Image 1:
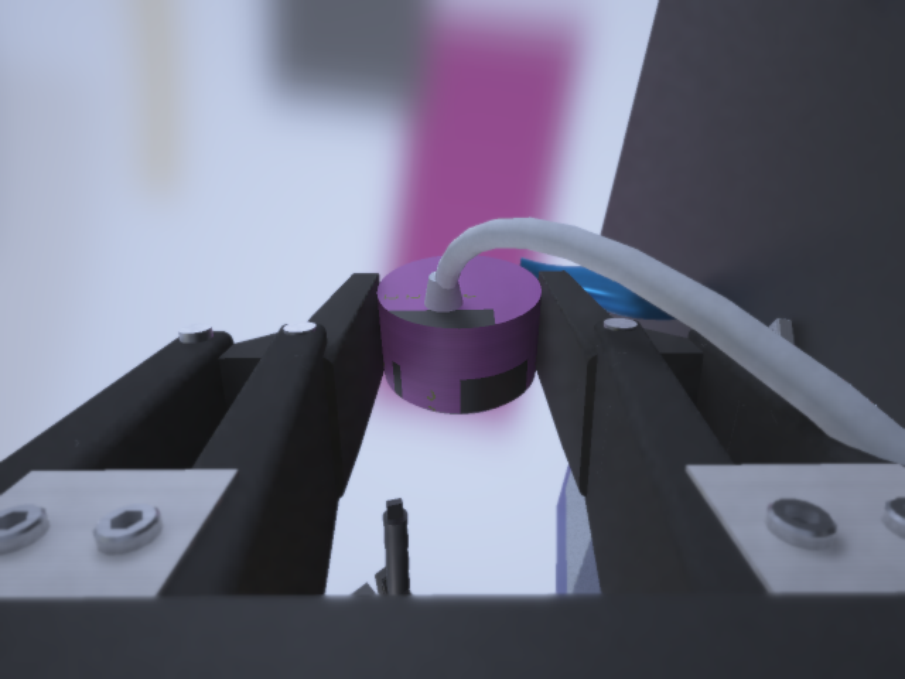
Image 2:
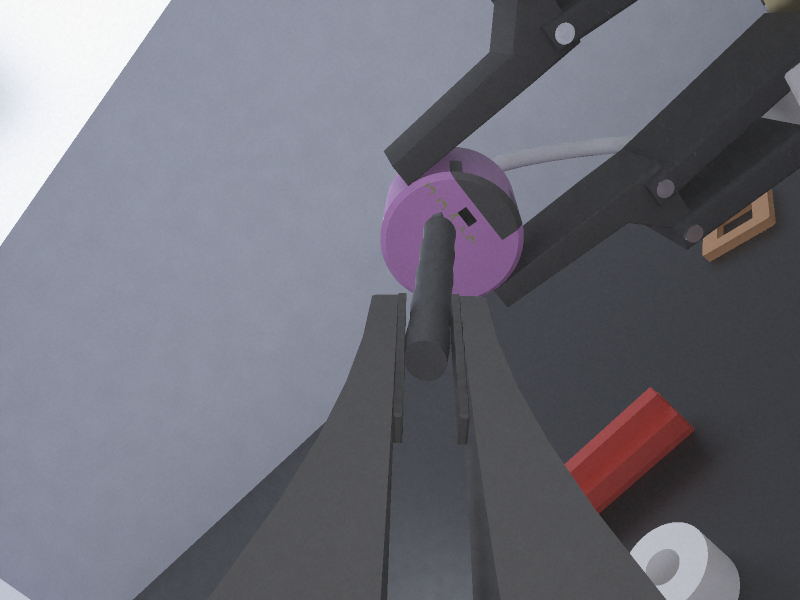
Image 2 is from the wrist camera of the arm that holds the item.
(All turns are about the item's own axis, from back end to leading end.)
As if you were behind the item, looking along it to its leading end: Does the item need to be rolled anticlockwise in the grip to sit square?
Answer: No
